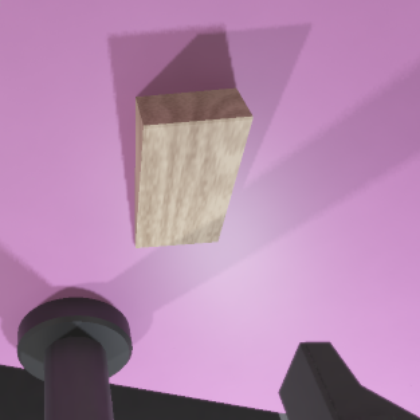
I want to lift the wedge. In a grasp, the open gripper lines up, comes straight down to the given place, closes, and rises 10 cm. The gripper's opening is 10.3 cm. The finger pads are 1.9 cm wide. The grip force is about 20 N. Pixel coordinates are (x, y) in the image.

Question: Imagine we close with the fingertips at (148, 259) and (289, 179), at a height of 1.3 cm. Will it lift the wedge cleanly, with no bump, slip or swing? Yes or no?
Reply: No
